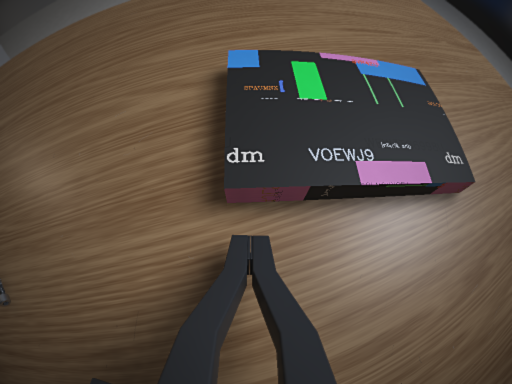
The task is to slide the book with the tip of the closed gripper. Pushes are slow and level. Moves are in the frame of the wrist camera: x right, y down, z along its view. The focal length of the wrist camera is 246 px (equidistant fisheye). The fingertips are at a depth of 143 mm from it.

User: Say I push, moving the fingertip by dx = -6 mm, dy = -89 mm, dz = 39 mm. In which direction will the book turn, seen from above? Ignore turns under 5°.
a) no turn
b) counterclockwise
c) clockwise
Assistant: c

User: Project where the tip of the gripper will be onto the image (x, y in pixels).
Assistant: [244, 115]

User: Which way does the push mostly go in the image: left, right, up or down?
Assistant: up
